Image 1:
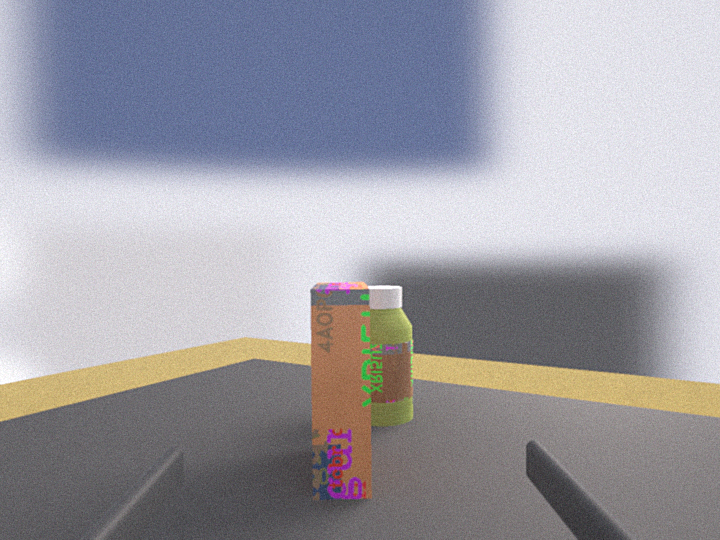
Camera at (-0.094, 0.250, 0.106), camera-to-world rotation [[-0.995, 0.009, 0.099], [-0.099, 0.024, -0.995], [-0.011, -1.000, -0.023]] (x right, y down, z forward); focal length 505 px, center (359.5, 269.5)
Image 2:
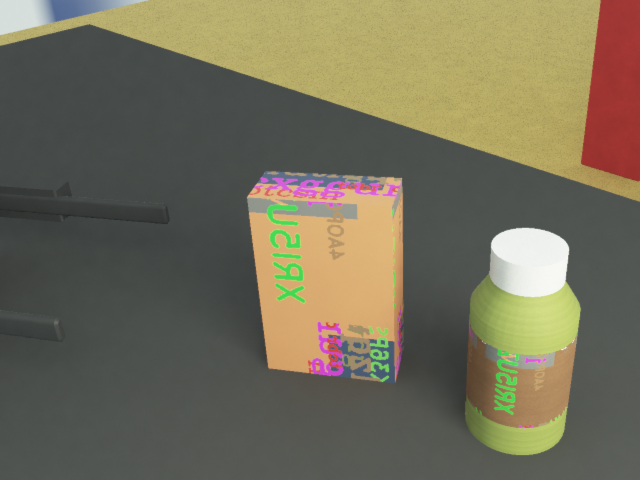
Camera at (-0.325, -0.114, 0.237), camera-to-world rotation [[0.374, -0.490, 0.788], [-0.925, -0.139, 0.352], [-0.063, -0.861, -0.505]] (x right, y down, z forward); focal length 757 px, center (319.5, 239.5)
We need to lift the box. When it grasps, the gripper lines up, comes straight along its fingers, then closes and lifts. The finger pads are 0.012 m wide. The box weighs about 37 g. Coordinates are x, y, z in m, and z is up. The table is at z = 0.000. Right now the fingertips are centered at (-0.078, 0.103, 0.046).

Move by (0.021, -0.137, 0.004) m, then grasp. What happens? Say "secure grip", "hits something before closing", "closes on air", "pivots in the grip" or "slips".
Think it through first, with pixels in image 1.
Open fingertips: (256, 357) and (432, 355)
Their height above the table: 0.050 m
Way in: clear.
The fingers overlap it by 0.066 m from their tips.
Width at the pads: 0.025 m
Once gripped, the pads press on it head-on.
Weight: about 37 g
Center of mass: (341, 378)
The pads can hold that.
Answer: secure grip
